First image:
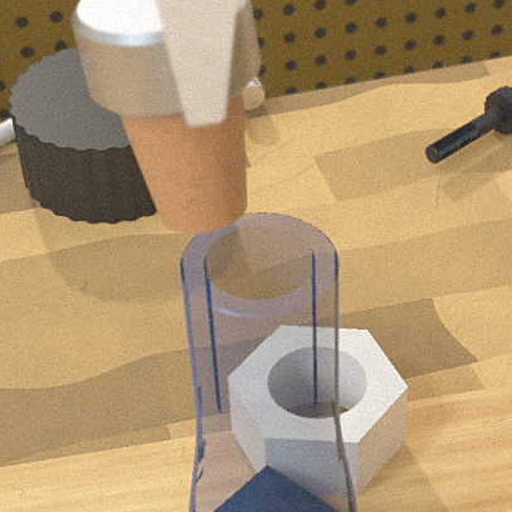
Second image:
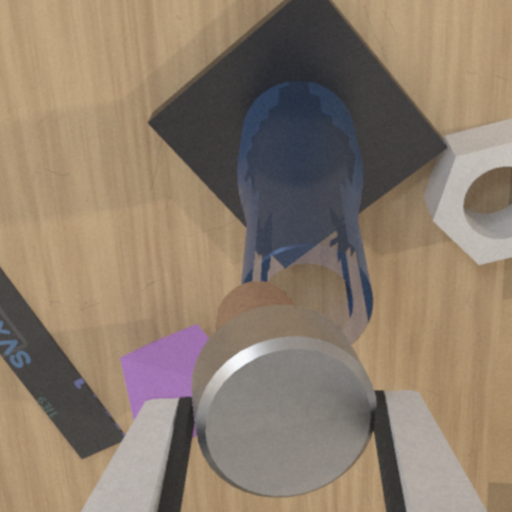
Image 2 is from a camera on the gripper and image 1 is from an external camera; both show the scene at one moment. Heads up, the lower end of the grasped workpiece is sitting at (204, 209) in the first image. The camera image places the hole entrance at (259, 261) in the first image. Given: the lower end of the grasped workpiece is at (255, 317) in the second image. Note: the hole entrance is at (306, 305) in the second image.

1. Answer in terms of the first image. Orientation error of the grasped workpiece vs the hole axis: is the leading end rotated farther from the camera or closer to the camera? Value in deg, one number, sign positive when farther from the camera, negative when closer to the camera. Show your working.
Leading end at (204, 209)
10 mm back along its center line: (189, 139)
If it were straight, that would be at (198, 145)
The difference has a component of 7.8 px farther from the camera
At about 5.01 px/mm, that's 7.8 / 5.01 = 1.6 mm
Its rear end leans asin(1.6 / 10) = 9° that way, so its leading end points closer to the camera
Answer: -9
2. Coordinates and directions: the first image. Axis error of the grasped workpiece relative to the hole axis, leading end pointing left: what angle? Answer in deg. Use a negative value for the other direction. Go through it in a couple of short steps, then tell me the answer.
Leading end at (204, 209)
10 mm back along its center line: (189, 139)
If it were straight, that would be at (198, 145)
The difference has a component of 9.2 px left
At about 8.27 px/mm, that's 9.2 / 8.27 = 1.1 mm
Its rear end leans asin(1.1 / 10) = 6° that way, so its leading end points right
Answer: -6
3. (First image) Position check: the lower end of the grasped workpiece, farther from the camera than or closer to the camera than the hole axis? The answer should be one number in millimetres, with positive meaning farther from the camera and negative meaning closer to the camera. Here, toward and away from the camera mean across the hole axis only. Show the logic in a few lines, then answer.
The first image: leading end at (204, 209), hole at (259, 261)
The second image: leading end at (255, 317), hole at (306, 305)
Let g be the gap along the axis, d the offset away from the first image's camera, and s the offset to the right in the first image
s ≈ -6.8 mm
In the first image it looks 6.8 mm out along the axis: 0.75 g + 0.66 d + 0.01 s = 6.8
In the second image it looks -7.3 mm across the axis (right is positive): 0.99 d - 0.14 s = -7.3
Solving: g = 16.5 mm, d = -8.3 mm
Answer: -8.3
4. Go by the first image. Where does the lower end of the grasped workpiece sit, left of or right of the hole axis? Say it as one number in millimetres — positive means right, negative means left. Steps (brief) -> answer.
Leading end at (204, 209), hole at (259, 261)
Gap along the axis ≈ 16.4 mm
Pushed straight in, it lands at (212, 305)
Its miss has a component of 49.9 px left
Scale that way ≈ 7.34 px/mm
Offset = 49.9 / 7.34 = 6.8 mm
Answer: -6.8
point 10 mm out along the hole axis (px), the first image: (256, 205)
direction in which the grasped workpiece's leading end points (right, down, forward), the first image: [0.11, 0.76, 0.64]
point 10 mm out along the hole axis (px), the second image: (307, 338)
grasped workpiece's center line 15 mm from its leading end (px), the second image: (271, 367)
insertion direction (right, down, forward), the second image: [0.01, -0.39, 0.92]
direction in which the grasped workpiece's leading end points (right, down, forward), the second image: [-0.15, -0.30, 0.94]
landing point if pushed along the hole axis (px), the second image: (258, 264)
